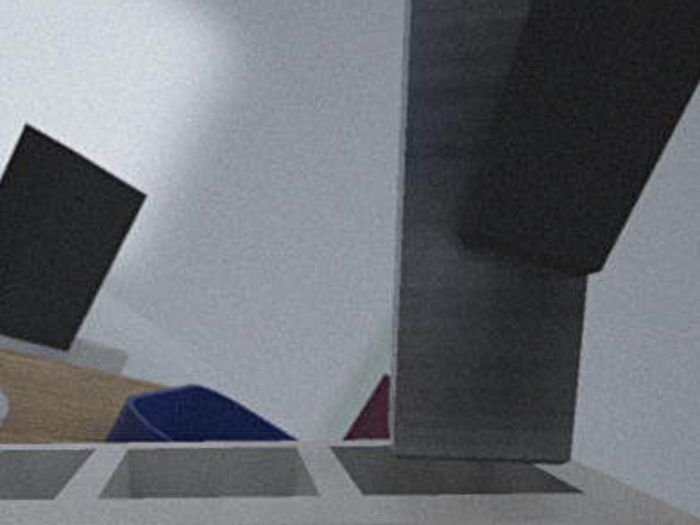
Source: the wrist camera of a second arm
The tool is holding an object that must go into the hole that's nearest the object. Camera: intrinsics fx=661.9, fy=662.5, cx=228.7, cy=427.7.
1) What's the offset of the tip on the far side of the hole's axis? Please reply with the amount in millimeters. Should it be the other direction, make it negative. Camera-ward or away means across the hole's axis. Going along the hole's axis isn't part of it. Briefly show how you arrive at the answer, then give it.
Tip at [467, 444], hole at [439, 466]
Gap along the axis ≈ 2.2 mm
Pushed straight in, it lands at [466, 466]
Its miss has a component of 2.2 px further from the camera
Scale that way ≈ 2.33 px/mm
Offset = 2.2 / 2.33 = 0.9 mm
So: 0.9
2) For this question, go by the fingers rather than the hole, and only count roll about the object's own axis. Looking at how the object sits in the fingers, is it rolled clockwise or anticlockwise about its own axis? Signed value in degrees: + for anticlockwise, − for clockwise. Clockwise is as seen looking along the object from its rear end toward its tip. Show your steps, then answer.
Across its tip, its midline runs from [395, 442] to [542, 447]
Square in the fingers, that would run from [397, 445] to [536, 444]
So it's rolled about 12° clockwise
So: -12
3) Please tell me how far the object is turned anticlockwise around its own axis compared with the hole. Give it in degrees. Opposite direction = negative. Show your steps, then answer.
Across its tip, its midline runs from [395, 442] to [542, 447]
Matched to the hole, that would run from [397, 445] to [536, 444]
So it's rolled about 12° clockwise
So: -12
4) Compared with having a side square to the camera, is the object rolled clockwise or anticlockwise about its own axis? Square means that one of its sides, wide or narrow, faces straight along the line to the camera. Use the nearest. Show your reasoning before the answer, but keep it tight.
Across its tip, its midline runs from [395, 442] to [542, 447]
Square to the camera, that would run from [396, 440] to [543, 449]
So it's rolled about 8° anticlockwise
So: anticlockwise
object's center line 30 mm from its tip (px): [486, 132]
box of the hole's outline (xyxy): [328, 444, 586, 495]
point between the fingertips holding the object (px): [476, 268]
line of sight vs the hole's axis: 76°
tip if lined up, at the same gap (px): [440, 445]
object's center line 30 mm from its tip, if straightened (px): [486, 132]
